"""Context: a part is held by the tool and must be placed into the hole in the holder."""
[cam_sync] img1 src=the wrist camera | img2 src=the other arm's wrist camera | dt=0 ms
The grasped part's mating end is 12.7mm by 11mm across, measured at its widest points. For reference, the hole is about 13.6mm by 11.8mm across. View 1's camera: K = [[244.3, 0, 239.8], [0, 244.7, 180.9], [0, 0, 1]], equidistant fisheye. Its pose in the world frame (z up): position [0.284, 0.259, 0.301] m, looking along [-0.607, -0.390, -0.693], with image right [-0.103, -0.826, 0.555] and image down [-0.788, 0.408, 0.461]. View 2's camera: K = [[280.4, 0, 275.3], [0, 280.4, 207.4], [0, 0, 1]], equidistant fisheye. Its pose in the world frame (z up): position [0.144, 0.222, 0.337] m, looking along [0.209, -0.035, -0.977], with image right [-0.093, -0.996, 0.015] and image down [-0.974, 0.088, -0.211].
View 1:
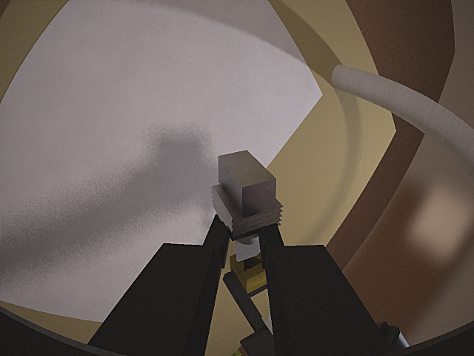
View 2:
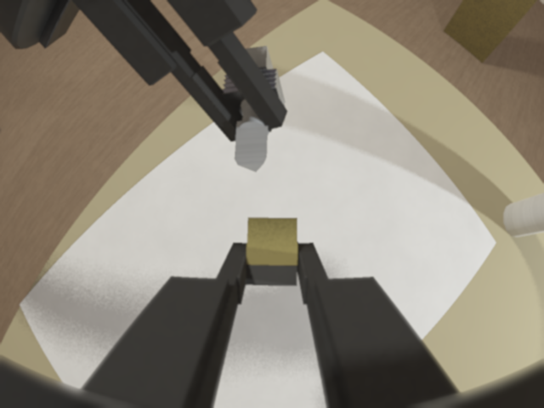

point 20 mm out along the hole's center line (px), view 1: (251, 239)
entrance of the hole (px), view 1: (250, 261)
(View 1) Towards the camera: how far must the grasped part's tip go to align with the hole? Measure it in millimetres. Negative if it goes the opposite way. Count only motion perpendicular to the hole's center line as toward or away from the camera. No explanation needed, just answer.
-10.5
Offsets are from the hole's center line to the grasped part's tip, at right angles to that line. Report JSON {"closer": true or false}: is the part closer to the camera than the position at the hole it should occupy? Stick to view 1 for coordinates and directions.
{"closer": true}
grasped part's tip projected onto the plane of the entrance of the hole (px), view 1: (245, 276)
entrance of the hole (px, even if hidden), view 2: (273, 222)
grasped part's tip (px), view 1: (245, 254)
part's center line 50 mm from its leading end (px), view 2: (258, 67)
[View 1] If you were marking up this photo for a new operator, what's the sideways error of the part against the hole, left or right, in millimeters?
Left, 3.0 mm
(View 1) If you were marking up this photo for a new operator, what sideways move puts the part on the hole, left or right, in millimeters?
Right, 3.0 mm
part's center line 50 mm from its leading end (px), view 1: (244, 169)
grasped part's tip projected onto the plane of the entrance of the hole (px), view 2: (250, 218)
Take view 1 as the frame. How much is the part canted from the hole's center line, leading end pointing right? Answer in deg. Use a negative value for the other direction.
0
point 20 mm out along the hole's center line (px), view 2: (274, 173)
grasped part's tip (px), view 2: (252, 167)
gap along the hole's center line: 19.9 mm
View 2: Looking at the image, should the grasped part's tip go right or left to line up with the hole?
right
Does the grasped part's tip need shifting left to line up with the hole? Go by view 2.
no
